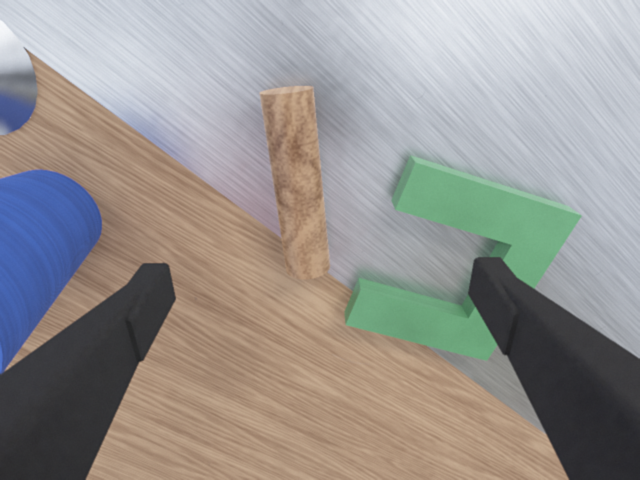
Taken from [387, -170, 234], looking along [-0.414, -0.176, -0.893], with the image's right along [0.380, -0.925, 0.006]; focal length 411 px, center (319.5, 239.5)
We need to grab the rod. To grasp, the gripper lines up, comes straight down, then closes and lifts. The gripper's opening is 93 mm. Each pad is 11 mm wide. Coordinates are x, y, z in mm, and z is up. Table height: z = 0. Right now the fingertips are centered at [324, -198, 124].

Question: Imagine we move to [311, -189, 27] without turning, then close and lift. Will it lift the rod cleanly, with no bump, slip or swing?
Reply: No

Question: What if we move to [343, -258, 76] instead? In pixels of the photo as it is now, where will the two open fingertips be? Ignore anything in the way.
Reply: [359, 231] and [579, 227]

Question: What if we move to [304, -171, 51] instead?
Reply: [157, 213] and [350, 210]
